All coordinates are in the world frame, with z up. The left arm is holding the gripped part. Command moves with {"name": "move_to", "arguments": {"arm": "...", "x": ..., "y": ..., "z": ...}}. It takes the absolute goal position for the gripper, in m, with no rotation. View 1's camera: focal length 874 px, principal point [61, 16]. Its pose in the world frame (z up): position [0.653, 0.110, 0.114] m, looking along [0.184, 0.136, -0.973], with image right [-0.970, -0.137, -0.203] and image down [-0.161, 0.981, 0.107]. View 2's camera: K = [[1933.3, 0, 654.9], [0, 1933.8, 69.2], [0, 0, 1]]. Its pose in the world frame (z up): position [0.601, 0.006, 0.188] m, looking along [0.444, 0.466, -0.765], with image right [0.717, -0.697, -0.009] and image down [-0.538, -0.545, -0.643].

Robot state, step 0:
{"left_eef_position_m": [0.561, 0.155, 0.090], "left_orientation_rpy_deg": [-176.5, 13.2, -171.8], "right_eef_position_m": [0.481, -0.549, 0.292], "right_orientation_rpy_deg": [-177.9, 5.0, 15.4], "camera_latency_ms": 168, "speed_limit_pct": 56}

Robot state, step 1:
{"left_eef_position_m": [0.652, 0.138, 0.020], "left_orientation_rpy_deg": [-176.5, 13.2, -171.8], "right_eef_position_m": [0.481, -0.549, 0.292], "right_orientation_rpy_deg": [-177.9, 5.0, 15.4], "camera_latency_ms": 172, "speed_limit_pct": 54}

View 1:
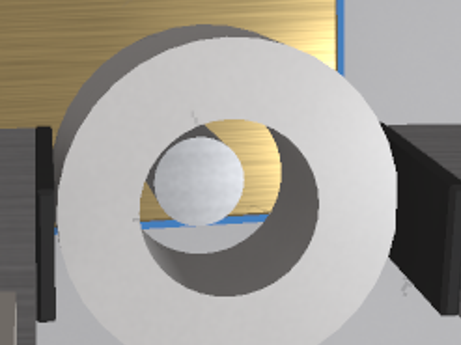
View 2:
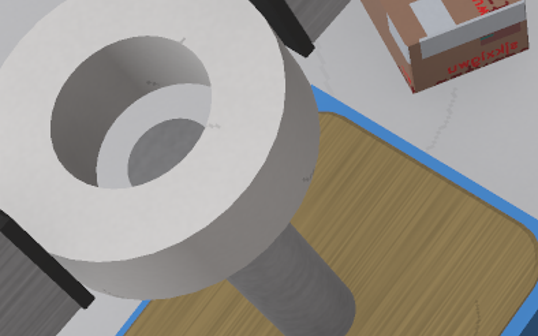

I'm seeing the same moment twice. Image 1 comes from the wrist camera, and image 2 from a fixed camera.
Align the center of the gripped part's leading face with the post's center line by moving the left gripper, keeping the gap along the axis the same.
{"name": "move_to", "arguments": {"arm": "left", "x": 0.652, "y": 0.139, "z": 0.020}}
